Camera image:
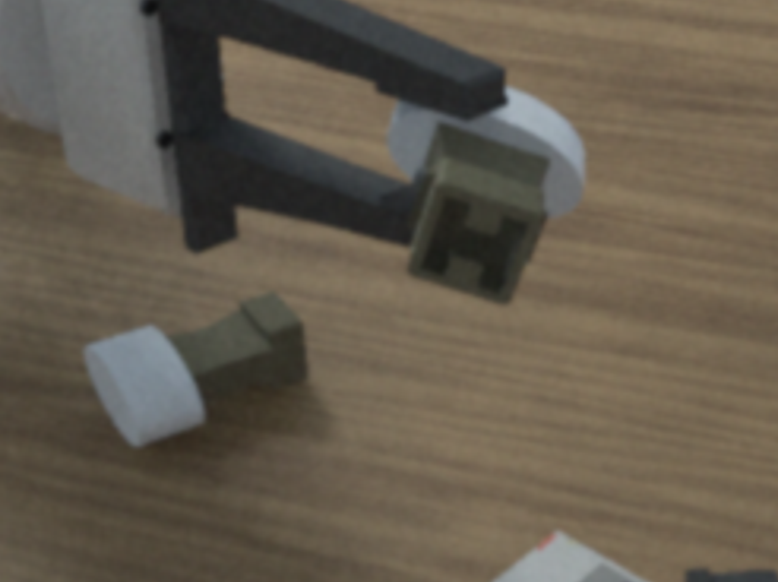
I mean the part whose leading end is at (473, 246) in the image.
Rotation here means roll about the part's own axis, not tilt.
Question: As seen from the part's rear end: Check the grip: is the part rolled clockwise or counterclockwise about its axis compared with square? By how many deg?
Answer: Counterclockwise, 18.7°
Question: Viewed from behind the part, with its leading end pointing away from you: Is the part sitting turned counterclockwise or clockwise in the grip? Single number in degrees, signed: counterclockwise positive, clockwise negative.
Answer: 18.7
